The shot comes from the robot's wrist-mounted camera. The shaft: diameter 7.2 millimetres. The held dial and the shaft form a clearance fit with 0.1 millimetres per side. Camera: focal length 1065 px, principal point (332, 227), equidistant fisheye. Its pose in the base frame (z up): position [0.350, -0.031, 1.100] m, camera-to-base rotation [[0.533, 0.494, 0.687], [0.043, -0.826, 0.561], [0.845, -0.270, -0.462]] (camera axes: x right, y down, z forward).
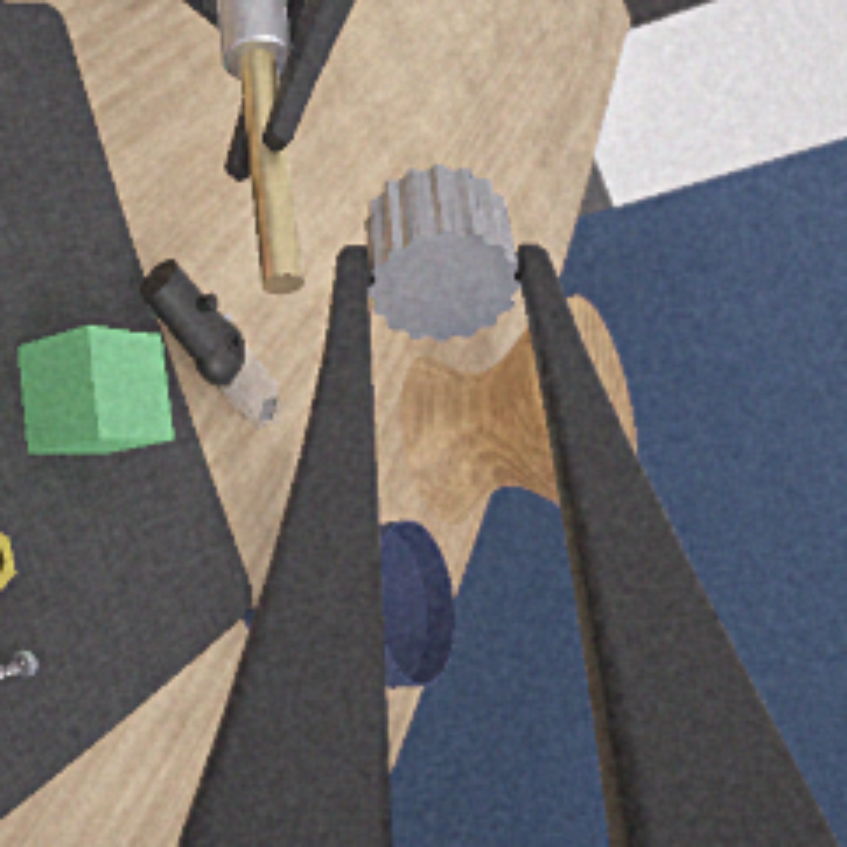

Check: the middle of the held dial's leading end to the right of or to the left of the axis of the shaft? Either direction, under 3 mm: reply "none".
Right
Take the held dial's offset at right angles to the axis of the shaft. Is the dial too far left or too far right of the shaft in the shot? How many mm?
Right, 25 mm
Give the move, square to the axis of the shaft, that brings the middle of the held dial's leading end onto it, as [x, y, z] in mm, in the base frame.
[7.1, -3.0, -31.7]
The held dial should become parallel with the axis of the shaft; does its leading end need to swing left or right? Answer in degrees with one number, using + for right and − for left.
-5
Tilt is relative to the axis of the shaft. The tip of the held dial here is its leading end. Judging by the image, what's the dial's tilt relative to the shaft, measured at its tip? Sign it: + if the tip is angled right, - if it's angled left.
5°
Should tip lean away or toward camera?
toward
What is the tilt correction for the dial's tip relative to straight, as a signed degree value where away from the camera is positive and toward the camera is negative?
-18°
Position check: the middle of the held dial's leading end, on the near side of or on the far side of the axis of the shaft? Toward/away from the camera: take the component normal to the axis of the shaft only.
Near side
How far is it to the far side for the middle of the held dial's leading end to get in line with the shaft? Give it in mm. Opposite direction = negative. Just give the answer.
20
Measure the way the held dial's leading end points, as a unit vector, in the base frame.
[0.20, 0.96, -0.18]
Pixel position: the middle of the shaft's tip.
(283, 284)
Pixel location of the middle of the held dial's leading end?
(436, 221)
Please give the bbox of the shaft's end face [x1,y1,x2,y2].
[261, 273, 304, 294]
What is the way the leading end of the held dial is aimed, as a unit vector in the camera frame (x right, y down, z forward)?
[-0.01, -0.65, 0.76]
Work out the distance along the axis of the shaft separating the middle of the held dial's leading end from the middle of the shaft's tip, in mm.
5 mm
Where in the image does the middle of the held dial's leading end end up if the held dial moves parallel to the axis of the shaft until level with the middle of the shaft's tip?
(430, 194)
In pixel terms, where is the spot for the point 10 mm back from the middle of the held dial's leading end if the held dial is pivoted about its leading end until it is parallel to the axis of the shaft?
(448, 279)
